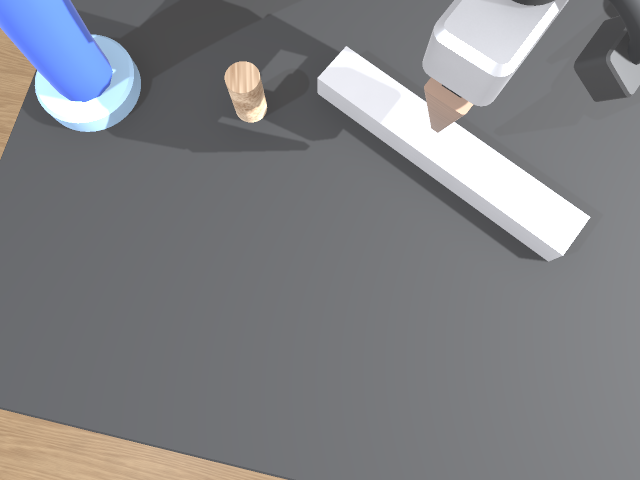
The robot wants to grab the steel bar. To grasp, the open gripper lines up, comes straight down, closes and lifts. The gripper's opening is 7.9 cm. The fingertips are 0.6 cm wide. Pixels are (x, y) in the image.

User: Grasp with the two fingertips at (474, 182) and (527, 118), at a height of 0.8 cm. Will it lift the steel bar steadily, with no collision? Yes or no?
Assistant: No
